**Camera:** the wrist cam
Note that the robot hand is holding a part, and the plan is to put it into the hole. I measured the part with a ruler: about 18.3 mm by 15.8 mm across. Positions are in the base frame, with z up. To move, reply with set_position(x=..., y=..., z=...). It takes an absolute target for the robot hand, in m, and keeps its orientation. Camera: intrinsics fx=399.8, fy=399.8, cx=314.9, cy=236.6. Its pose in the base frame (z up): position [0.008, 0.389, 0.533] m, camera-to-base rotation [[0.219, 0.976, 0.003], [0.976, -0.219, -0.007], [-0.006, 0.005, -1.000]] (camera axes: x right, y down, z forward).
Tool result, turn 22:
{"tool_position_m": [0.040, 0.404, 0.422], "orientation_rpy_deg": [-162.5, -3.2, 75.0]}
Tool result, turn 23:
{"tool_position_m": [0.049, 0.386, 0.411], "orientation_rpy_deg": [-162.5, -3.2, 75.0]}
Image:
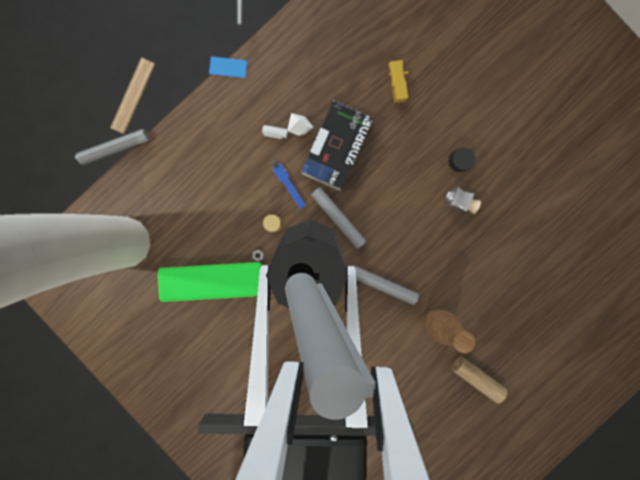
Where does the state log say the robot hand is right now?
[0.049, 0.386, 0.411]
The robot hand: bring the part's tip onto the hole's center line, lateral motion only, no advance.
set_position(x=0.051, y=0.384, z=0.411)
